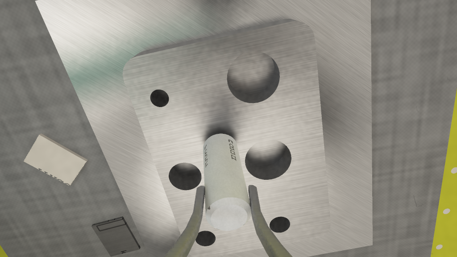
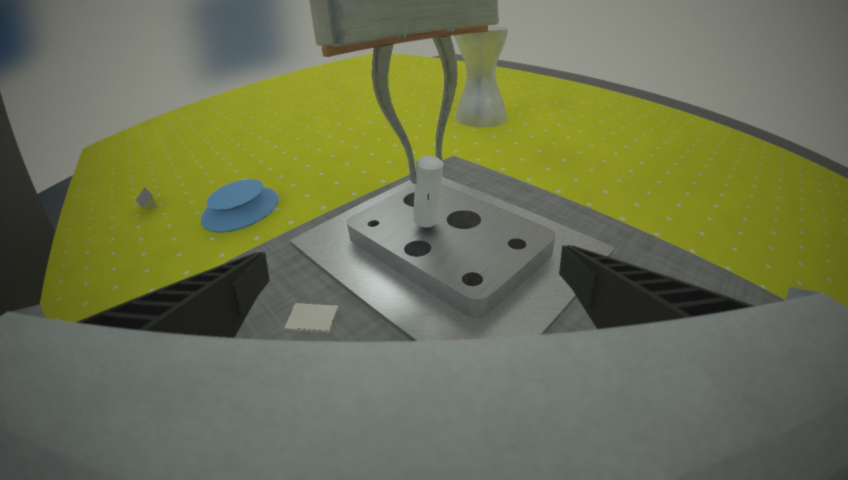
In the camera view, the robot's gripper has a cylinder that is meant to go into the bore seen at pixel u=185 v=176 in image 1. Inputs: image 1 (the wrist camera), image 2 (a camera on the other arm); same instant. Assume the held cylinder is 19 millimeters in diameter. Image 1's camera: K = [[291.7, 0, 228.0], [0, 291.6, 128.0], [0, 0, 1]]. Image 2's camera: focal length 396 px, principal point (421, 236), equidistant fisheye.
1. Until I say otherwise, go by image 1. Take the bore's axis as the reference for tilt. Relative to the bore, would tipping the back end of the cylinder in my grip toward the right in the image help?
No

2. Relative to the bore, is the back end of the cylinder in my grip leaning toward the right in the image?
Yes

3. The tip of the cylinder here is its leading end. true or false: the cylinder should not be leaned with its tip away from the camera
false

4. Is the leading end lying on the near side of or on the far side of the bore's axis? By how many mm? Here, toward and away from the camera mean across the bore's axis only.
near side, 24.2 mm

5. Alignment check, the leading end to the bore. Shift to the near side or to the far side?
far side
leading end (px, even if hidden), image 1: (219, 146)
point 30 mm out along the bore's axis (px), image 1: (179, 210)
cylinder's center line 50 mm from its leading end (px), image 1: (228, 214)
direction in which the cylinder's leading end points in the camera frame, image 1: [-0.10, -0.51, 0.86]
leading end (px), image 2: (425, 221)
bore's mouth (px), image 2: (417, 248)
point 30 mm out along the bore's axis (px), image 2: (414, 212)
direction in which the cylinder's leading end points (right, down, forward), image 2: [-0.05, 0.79, 0.61]
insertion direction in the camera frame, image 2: [0.06, 0.82, 0.57]
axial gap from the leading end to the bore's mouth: 3.1 mm
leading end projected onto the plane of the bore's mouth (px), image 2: (425, 225)
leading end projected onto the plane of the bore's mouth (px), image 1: (219, 143)

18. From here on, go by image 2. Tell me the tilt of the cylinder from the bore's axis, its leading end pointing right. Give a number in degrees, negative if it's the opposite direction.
-6
